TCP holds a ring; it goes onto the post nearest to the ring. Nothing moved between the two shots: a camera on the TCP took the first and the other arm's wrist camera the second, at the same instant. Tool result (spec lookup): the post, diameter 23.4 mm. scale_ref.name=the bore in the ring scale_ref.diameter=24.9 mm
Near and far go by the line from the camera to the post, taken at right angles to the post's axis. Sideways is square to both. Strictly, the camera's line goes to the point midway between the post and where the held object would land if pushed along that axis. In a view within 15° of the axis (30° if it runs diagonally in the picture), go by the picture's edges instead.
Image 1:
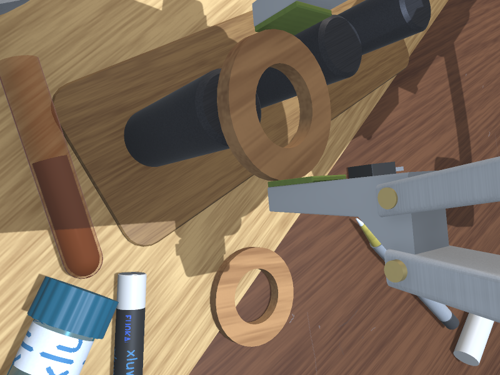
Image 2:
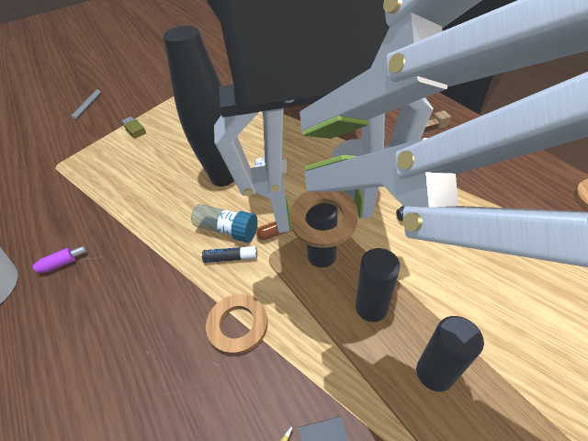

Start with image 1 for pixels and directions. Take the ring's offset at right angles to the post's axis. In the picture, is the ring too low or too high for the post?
It's too low in the picture.

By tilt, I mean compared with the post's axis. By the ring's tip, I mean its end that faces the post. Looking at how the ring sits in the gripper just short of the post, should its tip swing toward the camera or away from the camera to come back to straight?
Its tip should swing 5.0° away from the camera.

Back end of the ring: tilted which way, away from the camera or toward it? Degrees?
Away from the camera, 5.0°

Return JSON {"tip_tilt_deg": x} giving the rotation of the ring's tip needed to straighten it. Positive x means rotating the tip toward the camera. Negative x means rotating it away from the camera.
{"tip_tilt_deg": -5.0}

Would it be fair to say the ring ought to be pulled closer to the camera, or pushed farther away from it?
pulled

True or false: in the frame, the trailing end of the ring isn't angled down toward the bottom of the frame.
False

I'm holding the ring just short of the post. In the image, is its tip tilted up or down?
Up

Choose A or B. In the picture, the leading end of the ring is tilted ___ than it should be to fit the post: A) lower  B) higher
B
